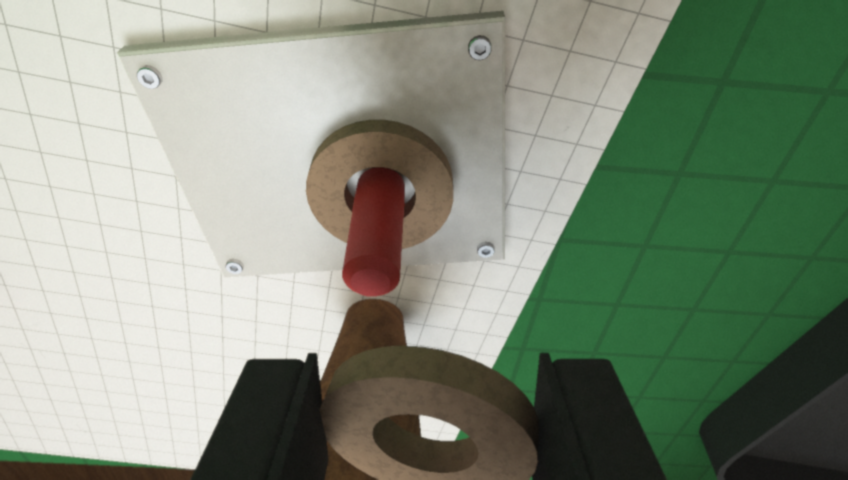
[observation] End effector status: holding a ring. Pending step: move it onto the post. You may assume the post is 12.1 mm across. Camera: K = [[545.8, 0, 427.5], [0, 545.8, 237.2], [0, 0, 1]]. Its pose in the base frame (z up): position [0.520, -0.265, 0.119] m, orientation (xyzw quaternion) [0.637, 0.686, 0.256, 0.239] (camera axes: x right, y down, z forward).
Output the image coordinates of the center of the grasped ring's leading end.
(431, 412)

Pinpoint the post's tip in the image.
(370, 283)

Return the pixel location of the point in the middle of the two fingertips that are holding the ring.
(428, 407)

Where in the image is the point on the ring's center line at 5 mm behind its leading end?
(425, 439)

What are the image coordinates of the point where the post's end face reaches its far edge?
(370, 296)

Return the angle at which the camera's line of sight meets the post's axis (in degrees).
46.1°

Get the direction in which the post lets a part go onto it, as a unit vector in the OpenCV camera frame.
[0.00, -0.66, 0.75]

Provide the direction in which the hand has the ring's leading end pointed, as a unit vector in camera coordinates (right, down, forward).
[0.20, -0.64, 0.74]

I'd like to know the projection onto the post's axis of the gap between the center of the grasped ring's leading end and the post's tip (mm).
27.3 mm

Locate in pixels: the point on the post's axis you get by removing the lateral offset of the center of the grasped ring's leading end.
(357, 400)

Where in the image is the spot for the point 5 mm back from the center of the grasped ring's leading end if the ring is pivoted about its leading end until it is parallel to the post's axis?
(431, 439)

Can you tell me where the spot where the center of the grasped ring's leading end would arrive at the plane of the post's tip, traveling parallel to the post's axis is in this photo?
(431, 295)

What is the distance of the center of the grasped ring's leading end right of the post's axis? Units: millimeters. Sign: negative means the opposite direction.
12.8

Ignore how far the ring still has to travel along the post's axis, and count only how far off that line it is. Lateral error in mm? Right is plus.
12.8 mm

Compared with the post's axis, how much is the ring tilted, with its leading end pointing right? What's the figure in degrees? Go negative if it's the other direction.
11.5

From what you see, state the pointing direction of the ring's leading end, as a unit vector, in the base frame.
[-0.01, 0.20, -0.98]

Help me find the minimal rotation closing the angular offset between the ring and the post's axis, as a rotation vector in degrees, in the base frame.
[-12, -1, 0]

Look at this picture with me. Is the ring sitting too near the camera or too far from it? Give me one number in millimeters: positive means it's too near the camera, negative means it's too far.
-2.8 mm

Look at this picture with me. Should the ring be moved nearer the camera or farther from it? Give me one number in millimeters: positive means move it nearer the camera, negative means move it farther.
+2.8 mm

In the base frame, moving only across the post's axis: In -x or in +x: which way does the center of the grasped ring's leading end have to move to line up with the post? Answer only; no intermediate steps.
-x

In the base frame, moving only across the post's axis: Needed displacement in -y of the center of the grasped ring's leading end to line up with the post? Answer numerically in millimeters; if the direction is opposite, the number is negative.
12.8

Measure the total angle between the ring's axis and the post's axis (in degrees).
11.6°

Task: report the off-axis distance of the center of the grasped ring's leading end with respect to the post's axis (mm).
13.1 mm
